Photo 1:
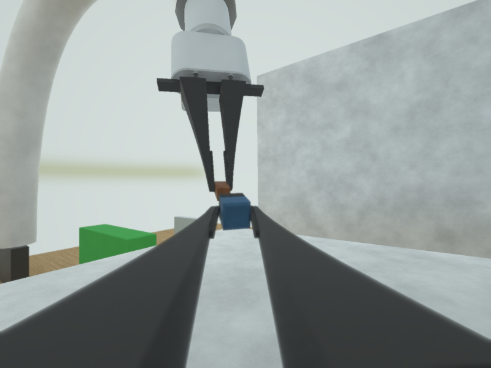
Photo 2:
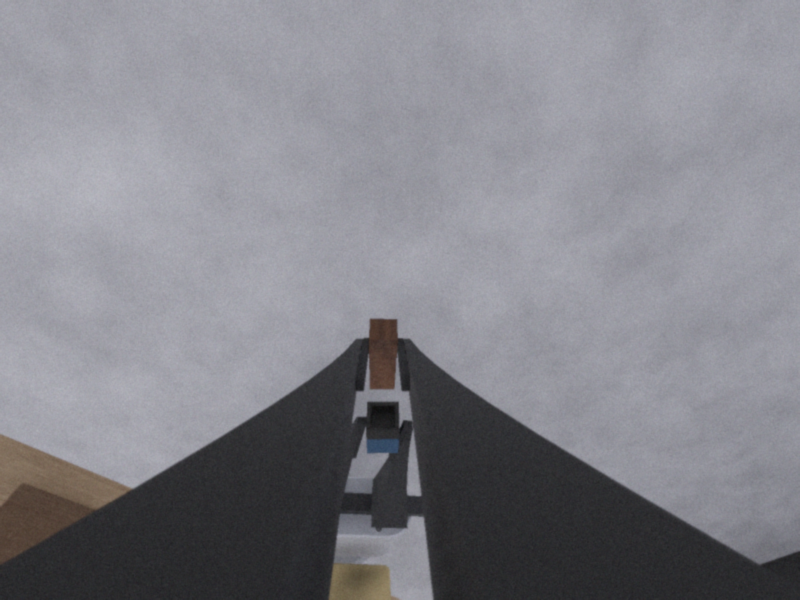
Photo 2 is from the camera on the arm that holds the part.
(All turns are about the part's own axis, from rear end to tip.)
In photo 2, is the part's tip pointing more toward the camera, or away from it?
away
